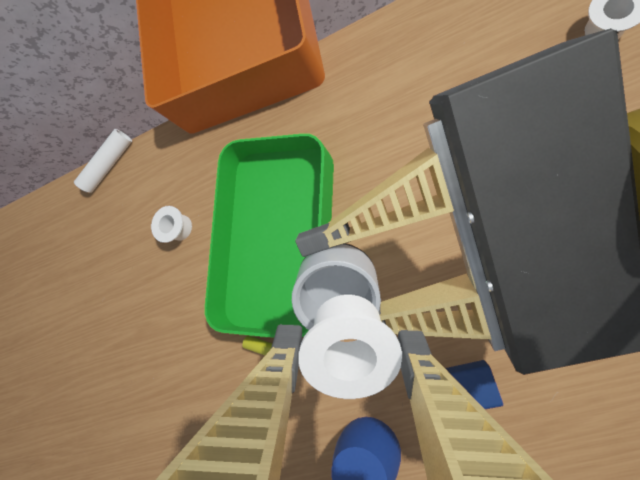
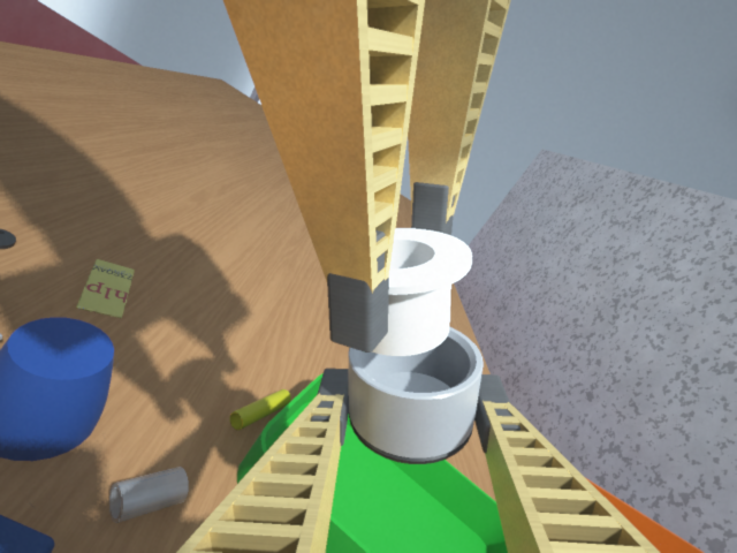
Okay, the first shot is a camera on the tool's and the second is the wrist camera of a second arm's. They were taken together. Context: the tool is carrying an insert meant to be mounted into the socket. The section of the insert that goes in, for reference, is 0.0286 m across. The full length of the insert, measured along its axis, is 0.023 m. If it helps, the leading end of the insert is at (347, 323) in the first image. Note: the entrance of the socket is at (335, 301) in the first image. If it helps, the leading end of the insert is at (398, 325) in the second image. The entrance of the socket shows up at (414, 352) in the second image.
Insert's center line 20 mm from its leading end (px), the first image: (349, 355)
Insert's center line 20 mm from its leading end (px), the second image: (397, 262)
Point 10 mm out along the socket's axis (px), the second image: (416, 324)
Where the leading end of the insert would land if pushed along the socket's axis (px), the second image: (397, 358)
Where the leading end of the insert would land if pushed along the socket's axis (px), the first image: (347, 309)
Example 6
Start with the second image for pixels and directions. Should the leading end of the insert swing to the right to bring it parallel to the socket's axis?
No
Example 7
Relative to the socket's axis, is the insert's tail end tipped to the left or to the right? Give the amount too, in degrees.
Left, 4 degrees
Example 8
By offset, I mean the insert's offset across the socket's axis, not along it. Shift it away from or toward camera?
Away
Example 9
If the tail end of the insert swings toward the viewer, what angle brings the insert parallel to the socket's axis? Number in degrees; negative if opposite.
-2
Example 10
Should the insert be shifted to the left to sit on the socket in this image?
No
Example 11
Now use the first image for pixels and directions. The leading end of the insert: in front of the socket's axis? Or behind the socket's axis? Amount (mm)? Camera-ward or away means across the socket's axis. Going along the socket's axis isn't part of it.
Behind, 3.6 mm
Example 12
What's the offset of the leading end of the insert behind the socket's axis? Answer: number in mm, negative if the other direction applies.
3.6
